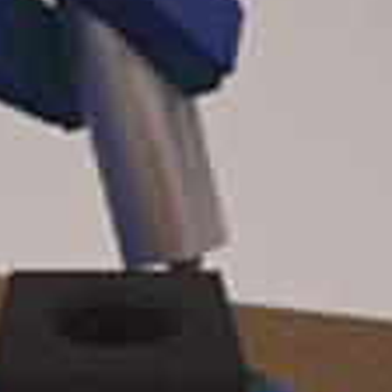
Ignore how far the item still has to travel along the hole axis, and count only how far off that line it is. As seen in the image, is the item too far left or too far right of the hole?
Too far right
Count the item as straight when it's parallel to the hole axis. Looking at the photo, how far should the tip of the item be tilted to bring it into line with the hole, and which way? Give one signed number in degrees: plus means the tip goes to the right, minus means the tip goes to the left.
-15°
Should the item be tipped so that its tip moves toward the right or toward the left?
Its tip should move toward the left.
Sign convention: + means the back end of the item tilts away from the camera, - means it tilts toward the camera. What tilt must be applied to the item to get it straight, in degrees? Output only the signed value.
-12
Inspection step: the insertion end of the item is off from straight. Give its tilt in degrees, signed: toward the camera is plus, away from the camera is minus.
12°
